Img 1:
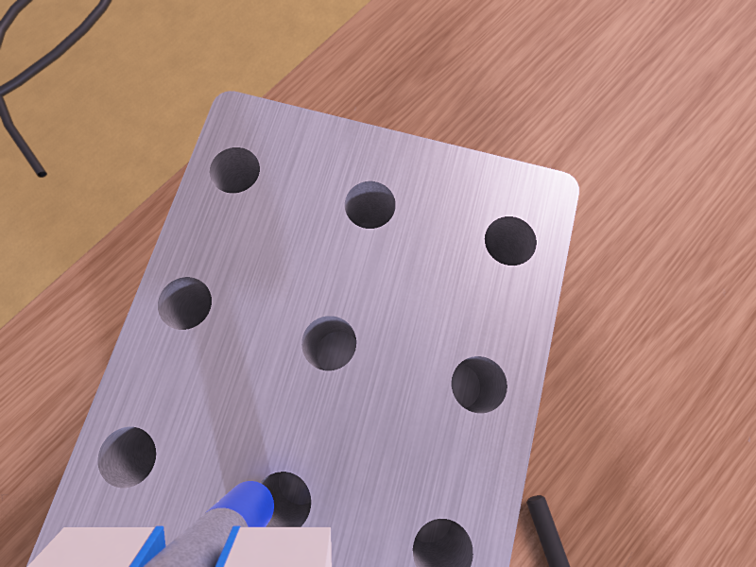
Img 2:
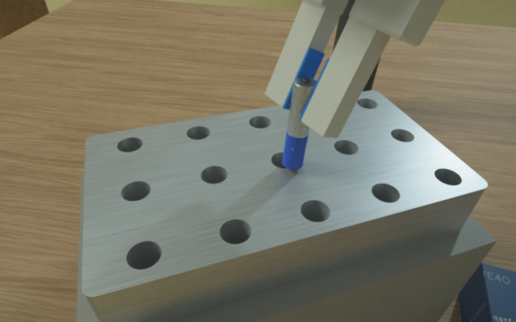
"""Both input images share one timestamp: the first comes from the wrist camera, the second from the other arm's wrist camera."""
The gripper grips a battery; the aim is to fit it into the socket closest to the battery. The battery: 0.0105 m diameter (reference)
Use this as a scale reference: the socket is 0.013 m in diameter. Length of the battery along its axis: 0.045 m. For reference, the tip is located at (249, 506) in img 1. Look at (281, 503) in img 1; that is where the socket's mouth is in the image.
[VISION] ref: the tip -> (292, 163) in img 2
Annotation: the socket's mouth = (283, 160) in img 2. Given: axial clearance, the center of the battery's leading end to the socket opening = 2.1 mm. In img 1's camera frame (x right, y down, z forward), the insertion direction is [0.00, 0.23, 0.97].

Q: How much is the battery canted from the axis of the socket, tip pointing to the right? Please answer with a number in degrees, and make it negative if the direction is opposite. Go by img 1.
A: 0
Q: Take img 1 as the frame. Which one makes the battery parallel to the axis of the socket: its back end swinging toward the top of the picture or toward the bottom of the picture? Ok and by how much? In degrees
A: 4 degrees up
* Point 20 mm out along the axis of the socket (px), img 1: (259, 529)
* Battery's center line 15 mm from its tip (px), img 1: (227, 531)
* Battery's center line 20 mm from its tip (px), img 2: (298, 129)
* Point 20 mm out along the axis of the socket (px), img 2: (286, 127)
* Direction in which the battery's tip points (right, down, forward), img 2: [-0.08, 0.78, 0.62]
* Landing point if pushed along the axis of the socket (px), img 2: (291, 166)
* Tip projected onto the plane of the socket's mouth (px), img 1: (252, 504)
